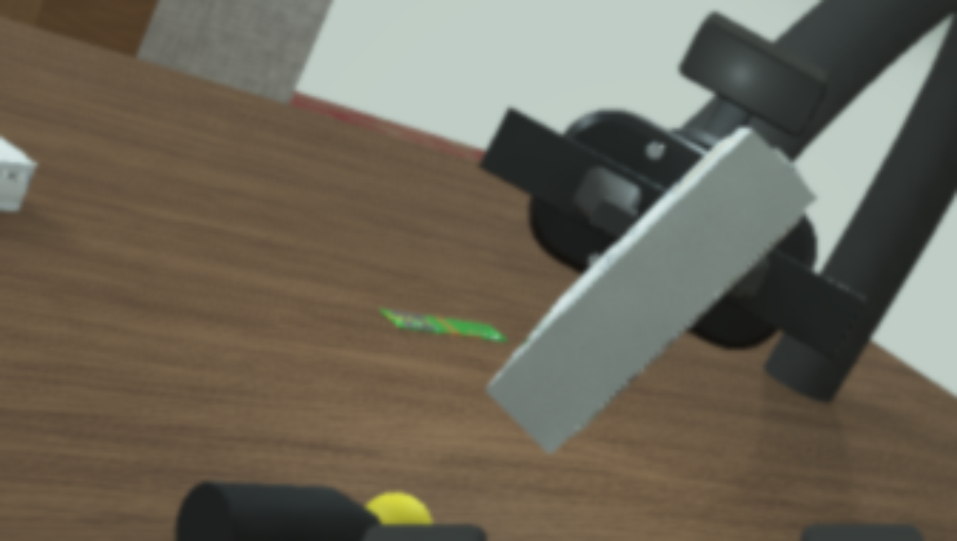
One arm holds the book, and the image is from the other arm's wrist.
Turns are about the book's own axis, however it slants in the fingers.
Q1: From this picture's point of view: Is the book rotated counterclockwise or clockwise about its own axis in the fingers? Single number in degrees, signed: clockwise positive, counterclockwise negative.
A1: 17
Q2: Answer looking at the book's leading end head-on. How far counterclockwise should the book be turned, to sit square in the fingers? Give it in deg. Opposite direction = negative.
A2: 17
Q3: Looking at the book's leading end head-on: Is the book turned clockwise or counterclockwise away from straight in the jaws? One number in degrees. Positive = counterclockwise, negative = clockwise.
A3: -17
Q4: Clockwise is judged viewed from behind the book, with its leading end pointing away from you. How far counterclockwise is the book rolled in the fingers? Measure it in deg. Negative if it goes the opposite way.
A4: 17
